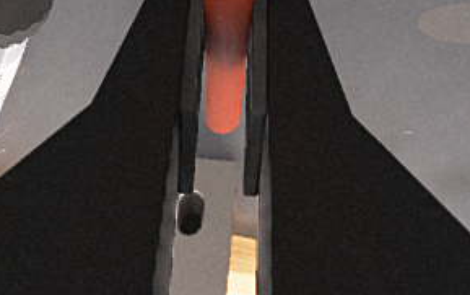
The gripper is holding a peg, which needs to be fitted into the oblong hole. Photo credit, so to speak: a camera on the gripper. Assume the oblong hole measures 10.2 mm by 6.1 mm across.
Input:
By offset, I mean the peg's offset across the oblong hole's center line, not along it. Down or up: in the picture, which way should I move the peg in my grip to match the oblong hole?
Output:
down

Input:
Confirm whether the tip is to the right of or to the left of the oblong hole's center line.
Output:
Right

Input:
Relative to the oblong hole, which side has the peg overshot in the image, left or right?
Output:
Right

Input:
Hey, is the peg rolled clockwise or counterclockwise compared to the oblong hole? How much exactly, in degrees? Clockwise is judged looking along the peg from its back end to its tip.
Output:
Counterclockwise, 3 deg
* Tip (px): [223, 104]
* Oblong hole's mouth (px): [190, 212]
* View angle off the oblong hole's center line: 11 deg
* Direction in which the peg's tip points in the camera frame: [-0.07, 0.49, 0.87]

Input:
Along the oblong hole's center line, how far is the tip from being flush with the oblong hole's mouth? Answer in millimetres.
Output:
Can't tell exactly from nearly end-on: about 67 to 91 mm. A look from the side would settle it.
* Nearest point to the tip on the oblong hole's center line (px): [183, 109]
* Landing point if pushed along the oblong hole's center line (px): [217, 208]
